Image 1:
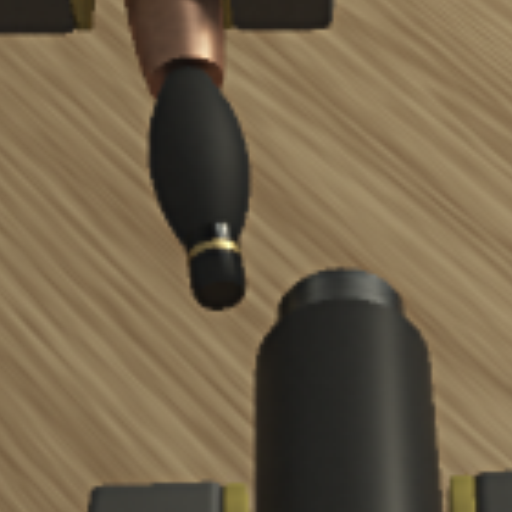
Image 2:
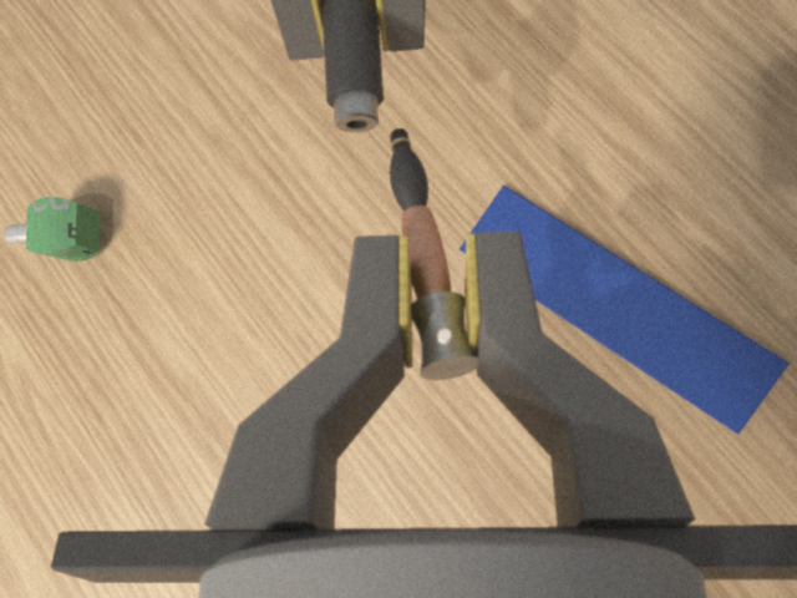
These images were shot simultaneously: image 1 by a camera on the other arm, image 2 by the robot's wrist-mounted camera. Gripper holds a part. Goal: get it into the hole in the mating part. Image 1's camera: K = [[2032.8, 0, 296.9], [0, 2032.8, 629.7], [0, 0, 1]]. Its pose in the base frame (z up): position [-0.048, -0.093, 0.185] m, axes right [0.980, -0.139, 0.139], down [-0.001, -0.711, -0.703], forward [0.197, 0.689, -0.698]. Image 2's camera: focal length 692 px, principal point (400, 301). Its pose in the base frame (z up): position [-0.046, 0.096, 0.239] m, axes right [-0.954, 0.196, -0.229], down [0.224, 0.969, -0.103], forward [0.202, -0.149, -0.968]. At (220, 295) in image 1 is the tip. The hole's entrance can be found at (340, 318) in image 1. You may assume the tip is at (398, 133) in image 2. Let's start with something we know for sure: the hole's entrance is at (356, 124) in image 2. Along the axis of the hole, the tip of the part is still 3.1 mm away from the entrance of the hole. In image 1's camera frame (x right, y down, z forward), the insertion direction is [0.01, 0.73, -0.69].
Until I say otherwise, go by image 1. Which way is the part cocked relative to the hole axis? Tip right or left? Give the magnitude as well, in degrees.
Right, 8 degrees
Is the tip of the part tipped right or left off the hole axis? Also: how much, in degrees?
Right, 8 degrees
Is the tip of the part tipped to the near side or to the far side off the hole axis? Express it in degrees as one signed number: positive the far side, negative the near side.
17
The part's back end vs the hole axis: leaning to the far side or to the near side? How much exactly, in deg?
Near side, 17 degrees
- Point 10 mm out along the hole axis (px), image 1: (337, 240)
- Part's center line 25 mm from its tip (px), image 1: (181, 53)
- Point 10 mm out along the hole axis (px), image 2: (359, 166)
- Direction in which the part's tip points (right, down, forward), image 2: [-0.17, -0.88, 0.43]
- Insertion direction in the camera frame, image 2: [-0.07, -0.99, 0.15]
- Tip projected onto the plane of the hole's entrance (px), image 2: (397, 120)
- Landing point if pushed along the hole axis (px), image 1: (219, 320)
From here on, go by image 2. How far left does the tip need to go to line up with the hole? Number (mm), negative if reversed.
9.3
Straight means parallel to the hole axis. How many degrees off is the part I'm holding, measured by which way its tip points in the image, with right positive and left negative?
-6°
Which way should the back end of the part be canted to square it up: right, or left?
It should be canted left.
